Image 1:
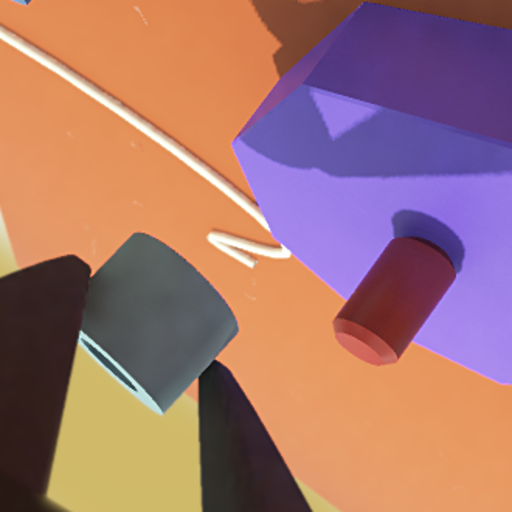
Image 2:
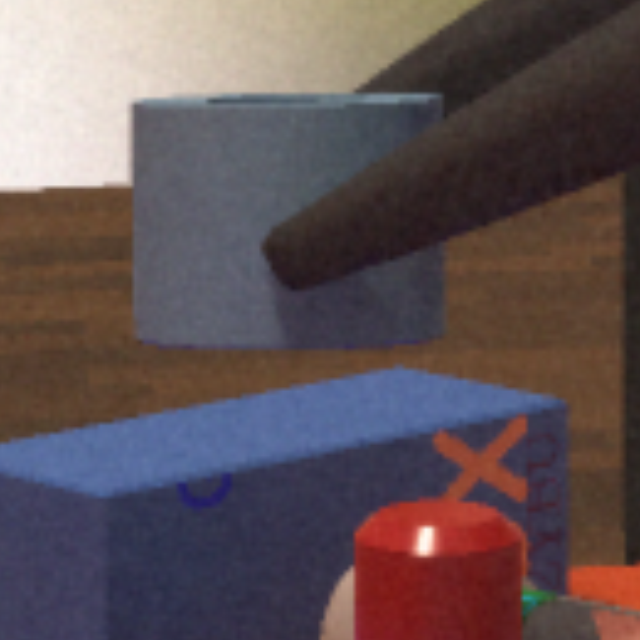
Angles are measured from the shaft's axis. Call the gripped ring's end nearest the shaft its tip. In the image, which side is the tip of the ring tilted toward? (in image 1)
Right
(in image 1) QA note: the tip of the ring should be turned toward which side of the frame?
Left
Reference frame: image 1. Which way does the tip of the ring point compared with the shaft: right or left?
Right
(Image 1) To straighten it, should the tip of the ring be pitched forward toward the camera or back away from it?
The tip should be pitched forward toward the camera.
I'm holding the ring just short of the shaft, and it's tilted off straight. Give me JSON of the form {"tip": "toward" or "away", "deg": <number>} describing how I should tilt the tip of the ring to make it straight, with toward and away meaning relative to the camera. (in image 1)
{"tip": "toward", "deg": 2}
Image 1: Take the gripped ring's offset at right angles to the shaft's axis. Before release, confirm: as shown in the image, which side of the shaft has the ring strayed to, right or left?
Left
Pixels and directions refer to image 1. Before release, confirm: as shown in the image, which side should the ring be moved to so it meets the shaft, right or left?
Right
